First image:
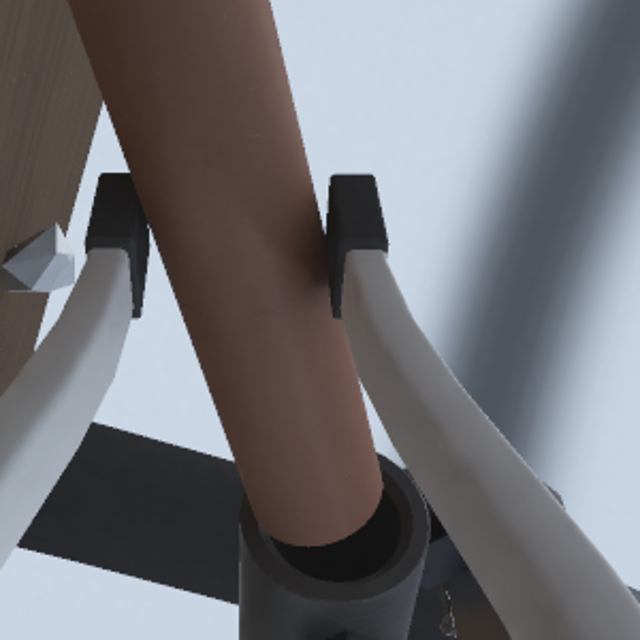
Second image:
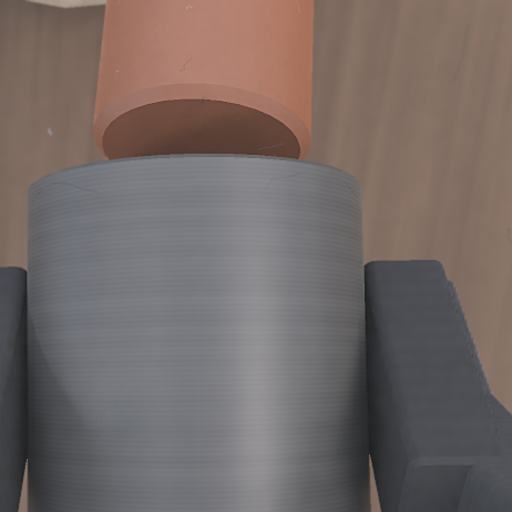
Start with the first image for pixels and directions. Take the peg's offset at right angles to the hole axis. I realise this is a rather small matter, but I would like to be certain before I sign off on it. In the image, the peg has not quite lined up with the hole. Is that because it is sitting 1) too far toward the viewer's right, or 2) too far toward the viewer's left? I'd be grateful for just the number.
2
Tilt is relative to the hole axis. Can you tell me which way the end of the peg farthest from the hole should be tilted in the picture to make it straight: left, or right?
Right
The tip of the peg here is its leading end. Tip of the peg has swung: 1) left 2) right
2
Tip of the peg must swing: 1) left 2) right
1
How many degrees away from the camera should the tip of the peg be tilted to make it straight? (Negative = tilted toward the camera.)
2°
